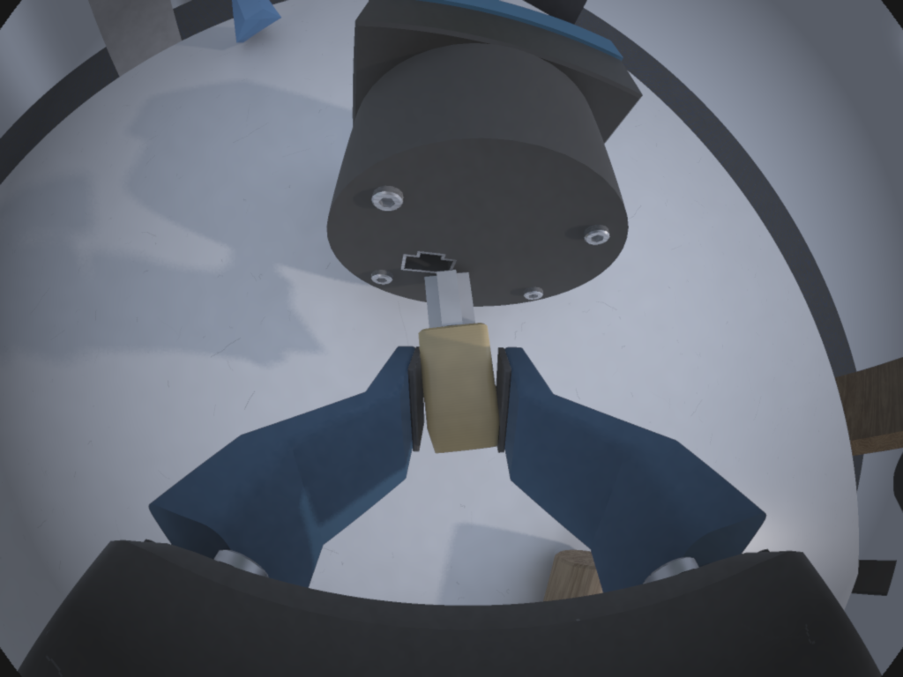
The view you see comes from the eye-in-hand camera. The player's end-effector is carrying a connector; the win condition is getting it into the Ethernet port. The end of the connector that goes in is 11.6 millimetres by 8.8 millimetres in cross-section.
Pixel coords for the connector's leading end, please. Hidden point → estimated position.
(446, 279)

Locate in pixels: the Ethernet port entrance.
(428, 264)

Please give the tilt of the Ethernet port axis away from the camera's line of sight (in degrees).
61.8

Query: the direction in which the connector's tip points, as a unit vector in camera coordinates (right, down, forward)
[-0.11, -0.96, 0.25]

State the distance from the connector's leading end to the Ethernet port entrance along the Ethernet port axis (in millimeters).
1.9

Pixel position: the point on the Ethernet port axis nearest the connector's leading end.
(427, 271)

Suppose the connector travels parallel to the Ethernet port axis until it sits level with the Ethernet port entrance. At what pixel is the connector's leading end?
(447, 272)

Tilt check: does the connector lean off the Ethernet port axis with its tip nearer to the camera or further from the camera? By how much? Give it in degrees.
1.0° nearer

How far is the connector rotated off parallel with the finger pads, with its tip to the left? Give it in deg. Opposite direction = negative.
7.1

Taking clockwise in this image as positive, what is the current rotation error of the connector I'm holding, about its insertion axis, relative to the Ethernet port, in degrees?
-13.3°

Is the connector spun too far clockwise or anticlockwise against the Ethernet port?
anticlockwise

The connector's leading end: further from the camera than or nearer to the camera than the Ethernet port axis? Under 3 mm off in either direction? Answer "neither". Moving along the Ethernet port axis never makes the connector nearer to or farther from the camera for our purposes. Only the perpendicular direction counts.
Further

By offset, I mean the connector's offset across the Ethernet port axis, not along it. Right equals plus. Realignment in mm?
-5.2 mm

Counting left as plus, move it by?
5.2 mm

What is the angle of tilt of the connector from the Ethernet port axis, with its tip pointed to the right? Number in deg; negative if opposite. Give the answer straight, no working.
-7.1

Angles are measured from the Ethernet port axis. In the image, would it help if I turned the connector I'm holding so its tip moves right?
Yes
